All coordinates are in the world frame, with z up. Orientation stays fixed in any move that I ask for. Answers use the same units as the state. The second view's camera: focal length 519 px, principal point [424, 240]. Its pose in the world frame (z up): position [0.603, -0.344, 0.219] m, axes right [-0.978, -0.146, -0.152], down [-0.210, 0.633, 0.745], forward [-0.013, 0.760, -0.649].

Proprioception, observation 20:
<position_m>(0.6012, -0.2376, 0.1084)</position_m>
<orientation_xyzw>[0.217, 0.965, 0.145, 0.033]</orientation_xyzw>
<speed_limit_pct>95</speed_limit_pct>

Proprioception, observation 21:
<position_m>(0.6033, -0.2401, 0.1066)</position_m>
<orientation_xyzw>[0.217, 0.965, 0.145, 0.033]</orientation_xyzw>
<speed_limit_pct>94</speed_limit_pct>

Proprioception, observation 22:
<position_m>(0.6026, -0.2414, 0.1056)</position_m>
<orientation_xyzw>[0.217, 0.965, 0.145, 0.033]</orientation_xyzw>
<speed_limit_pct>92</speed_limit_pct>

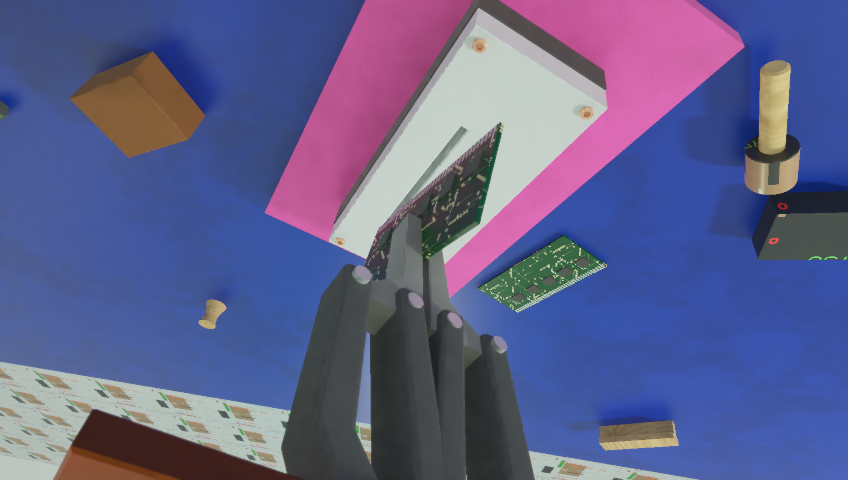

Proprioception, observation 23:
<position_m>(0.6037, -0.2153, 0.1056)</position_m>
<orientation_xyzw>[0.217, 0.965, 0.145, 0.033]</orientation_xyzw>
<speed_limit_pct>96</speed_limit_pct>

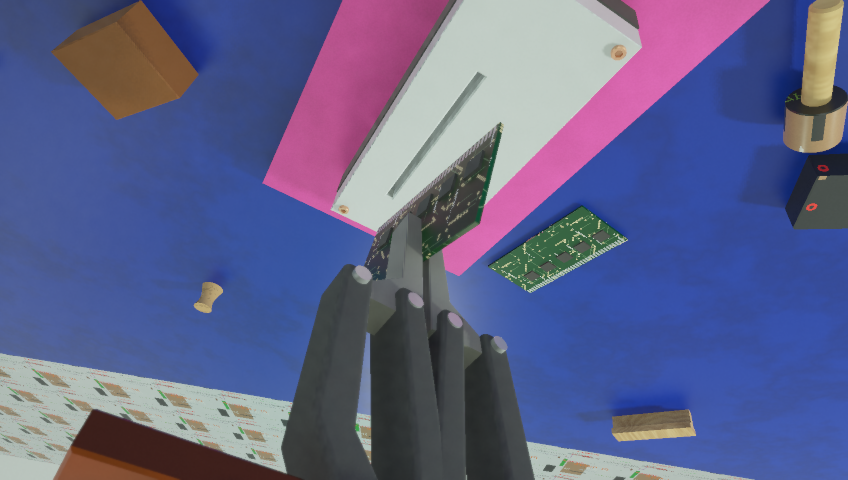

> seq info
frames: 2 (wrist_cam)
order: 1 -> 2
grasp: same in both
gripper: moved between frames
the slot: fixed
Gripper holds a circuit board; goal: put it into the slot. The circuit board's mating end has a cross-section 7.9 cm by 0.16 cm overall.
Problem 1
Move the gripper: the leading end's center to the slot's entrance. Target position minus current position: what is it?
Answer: (0.0044, 0.0174, -0.0433)

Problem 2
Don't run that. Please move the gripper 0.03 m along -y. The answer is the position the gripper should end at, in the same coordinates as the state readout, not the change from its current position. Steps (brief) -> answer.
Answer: Now at (0.6037, -0.2153, 0.1056)
Move by (0.0000, -0.0300, 0.0000)
x: 0.6037 + 0.0000 = 0.6037
y: -0.2153 - 0.0300 = -0.2453
z: 0.1056 + 0.0000 = 0.1056
So: (0.6037, -0.2453, 0.1056)

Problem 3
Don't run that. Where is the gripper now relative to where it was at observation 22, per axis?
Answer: (0.0011, 0.0261, 0.0000)
